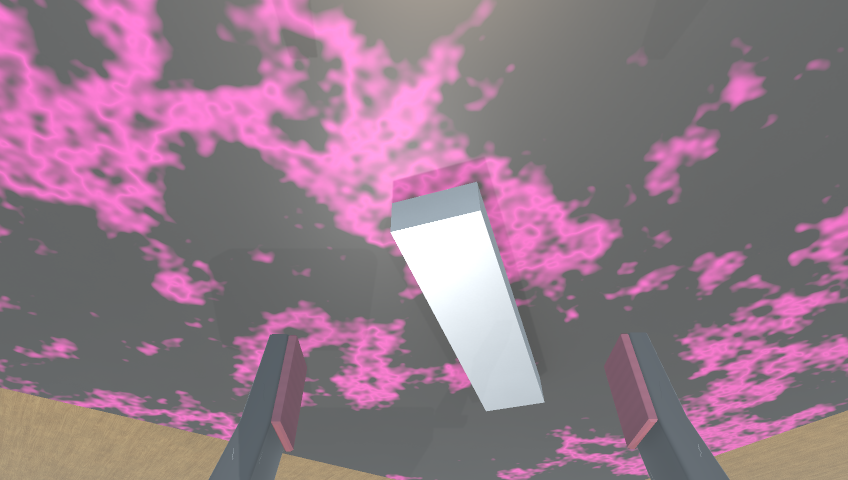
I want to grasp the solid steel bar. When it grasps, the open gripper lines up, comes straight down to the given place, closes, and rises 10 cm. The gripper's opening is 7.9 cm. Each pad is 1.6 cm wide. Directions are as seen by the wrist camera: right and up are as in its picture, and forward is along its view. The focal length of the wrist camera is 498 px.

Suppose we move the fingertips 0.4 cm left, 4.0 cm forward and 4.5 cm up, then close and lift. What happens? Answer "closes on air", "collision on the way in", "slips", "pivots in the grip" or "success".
slips

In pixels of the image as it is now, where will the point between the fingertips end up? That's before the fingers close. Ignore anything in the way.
(437, 191)

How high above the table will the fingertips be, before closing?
0.7 cm

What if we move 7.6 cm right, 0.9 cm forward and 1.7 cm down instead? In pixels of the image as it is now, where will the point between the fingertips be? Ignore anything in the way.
(730, 403)

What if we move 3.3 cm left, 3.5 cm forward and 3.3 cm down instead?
(349, 428)

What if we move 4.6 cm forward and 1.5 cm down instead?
(448, 363)

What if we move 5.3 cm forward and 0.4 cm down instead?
(447, 330)
